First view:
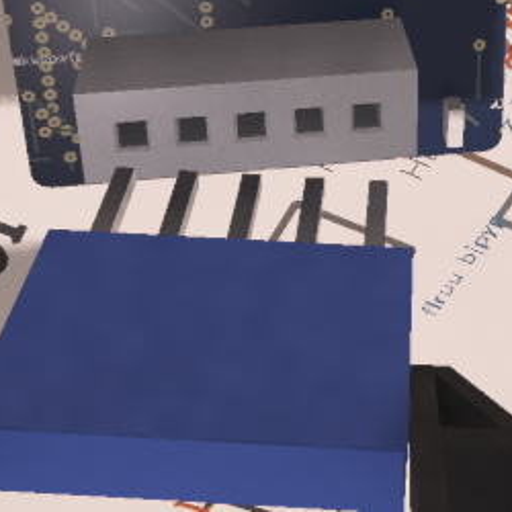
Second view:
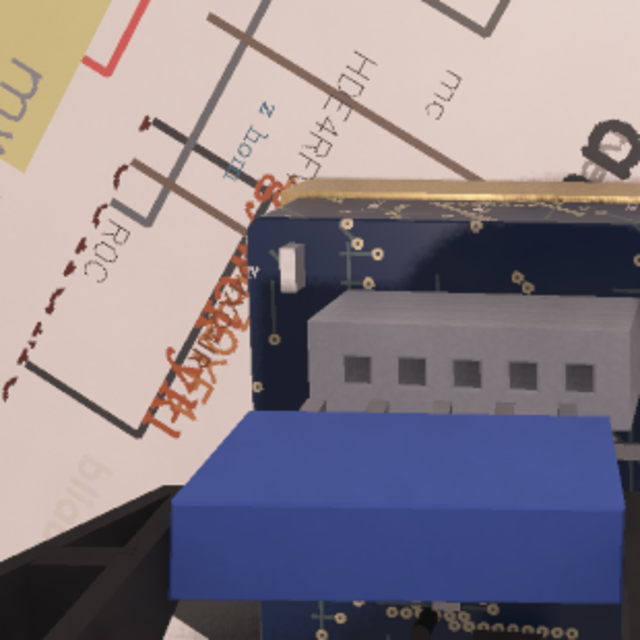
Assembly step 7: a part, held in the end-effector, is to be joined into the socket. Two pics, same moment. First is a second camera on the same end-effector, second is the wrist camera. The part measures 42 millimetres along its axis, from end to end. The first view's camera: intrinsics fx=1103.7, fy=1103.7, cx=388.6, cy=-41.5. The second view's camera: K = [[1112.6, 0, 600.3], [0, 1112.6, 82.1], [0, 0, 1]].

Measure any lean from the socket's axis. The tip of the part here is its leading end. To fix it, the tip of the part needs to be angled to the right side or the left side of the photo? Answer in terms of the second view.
It needs to be angled to the right side.
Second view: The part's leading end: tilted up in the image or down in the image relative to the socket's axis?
Down
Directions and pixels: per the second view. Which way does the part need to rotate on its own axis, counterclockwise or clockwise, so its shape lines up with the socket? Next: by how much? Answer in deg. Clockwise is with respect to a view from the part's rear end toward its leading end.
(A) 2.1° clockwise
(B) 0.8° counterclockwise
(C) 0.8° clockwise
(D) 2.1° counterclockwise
D
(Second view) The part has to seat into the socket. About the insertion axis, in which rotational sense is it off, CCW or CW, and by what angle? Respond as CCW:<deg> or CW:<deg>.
CW:2.1
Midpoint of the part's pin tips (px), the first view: [252, 181]
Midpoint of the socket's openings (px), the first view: [251, 126]
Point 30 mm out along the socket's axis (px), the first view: [257, 267]
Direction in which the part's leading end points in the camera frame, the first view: [0.04, -0.46, 0.89]
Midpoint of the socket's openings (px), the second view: [466, 375]
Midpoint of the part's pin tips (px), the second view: [442, 410]
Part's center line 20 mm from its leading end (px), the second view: [425, 466]
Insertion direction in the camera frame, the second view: [0.13, -0.09, 0.99]
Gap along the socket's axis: 13.0 mm
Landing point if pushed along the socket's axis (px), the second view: [467, 375]
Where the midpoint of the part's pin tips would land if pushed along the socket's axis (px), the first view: [249, 127]
